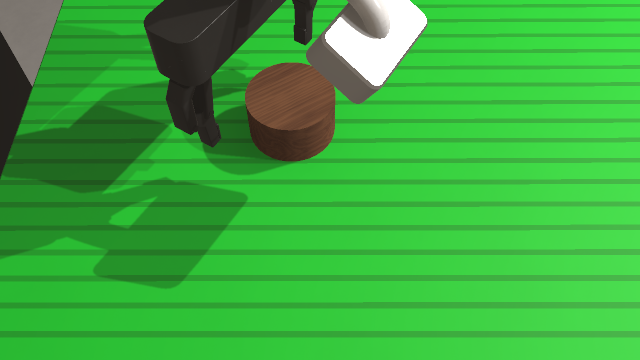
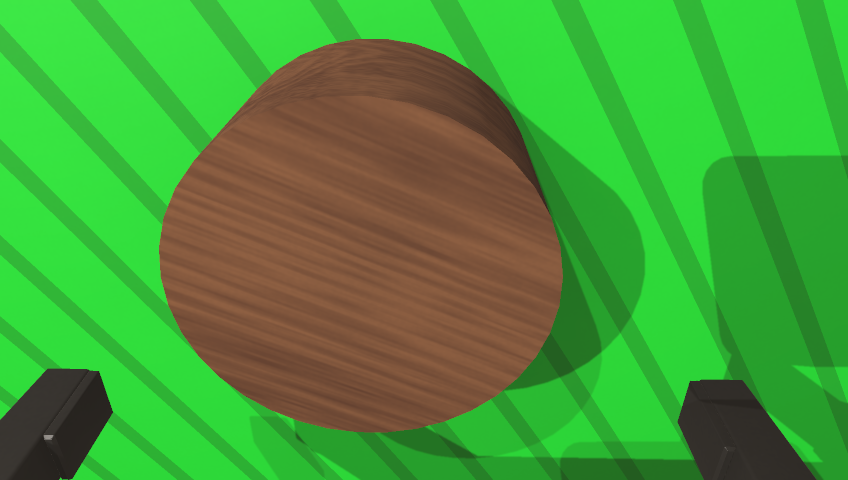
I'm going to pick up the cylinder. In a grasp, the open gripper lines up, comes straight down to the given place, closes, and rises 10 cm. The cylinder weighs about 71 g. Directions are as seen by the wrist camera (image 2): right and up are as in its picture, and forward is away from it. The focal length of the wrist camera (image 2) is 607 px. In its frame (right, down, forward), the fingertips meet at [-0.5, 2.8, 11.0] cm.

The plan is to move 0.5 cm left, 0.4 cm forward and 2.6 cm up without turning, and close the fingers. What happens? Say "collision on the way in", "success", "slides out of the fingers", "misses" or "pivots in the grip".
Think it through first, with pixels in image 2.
Open fingertips: [89, 248] and [644, 256]
Their height above the table: 2.0 cm
Way in: clear.
The fingers overlap it by 1.6 cm from their tips.
Width at the pads: 6.3 cm
Once gripped, the pads press on it head-on.
Weight: about 71 g
Center of mass: [371, 236], 0.2 cm horizontally from the middle of where it's gripped
The pads can hold that.
Answer: success

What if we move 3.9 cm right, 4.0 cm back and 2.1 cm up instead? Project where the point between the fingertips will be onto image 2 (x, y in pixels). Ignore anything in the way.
[712, 299]

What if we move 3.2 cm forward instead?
[402, 360]
